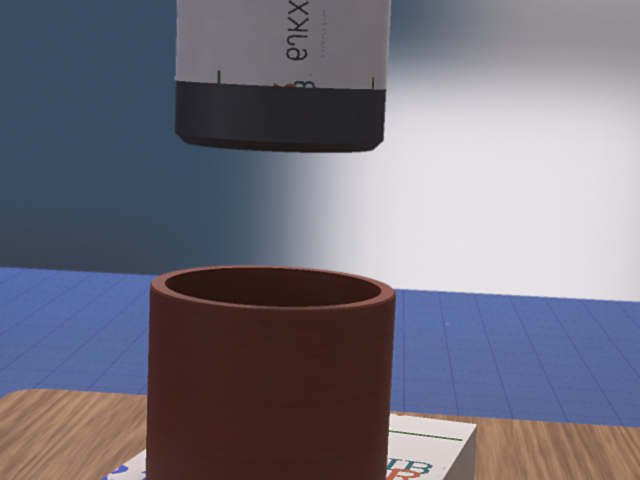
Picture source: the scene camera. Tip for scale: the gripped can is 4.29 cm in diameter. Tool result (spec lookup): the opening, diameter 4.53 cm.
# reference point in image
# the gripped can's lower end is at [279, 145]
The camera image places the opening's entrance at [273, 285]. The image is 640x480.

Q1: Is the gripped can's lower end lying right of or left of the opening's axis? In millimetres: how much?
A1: 0.1 mm right

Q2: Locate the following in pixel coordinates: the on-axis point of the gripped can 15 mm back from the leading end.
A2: [281, 71]

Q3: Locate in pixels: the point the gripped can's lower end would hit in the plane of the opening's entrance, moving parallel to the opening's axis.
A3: [273, 285]

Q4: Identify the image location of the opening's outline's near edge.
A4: [272, 306]

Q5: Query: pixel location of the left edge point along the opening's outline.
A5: [165, 281]

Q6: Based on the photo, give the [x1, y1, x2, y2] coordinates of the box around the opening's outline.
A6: [164, 267, 380, 306]

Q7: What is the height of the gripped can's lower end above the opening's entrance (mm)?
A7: 29.3

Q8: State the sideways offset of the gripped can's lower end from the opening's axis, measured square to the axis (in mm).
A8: 0.3
